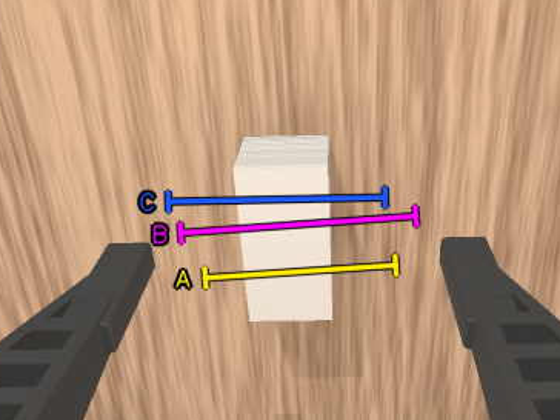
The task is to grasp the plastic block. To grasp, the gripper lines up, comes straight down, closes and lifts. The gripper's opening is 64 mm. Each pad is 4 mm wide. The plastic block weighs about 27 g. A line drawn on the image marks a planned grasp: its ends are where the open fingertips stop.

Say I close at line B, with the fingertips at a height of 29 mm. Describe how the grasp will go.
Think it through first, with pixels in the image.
Open fingertips: (180, 232) and (415, 216)
Way in: clear.
Between the pads: nothing. They close 7 mm short of it.
Answer: The fingers miss it, and close on air.
